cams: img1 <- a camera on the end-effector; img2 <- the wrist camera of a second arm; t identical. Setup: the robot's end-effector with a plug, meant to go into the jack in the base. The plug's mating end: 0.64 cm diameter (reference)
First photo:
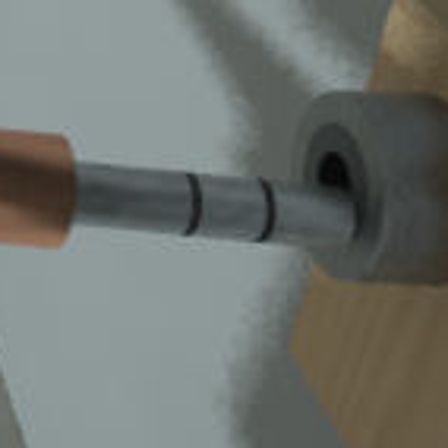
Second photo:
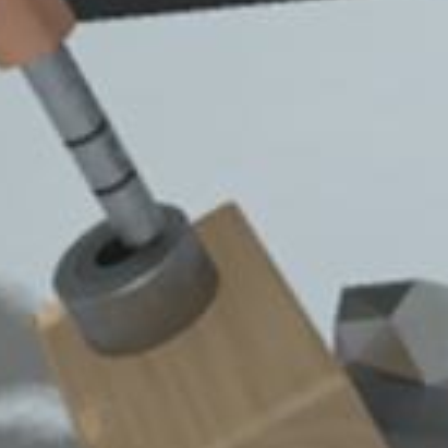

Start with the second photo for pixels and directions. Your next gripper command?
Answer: Swing the plug's back end 4° toward the viewer, pivoting on its tip. Shift the plug 4.1 mm to the left and 1.5 mm away from the viewer. Then slide it straight in.
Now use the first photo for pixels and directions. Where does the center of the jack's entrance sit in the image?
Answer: [333, 184]
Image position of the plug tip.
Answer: [346, 219]
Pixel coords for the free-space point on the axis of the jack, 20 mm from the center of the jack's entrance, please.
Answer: [143, 176]
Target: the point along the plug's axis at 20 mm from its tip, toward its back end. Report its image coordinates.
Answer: [154, 200]
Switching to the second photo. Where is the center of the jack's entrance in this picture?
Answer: [118, 250]
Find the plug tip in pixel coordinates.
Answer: [147, 236]
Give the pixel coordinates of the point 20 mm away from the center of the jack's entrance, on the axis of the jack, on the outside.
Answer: [45, 128]
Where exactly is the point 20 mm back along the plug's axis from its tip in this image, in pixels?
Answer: [73, 109]
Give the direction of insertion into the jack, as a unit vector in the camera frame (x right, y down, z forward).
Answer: [0.42, 0.73, 0.54]
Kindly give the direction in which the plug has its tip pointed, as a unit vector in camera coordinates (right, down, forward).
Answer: [0.43, 0.76, 0.48]
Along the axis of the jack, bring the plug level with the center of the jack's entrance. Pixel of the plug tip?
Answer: [148, 238]
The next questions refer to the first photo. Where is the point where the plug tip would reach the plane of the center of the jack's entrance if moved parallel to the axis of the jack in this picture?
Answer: [349, 219]
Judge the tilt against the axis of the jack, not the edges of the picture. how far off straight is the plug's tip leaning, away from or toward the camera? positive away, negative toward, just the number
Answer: +3°
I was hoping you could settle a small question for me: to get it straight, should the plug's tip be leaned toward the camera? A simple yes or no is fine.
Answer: Yes
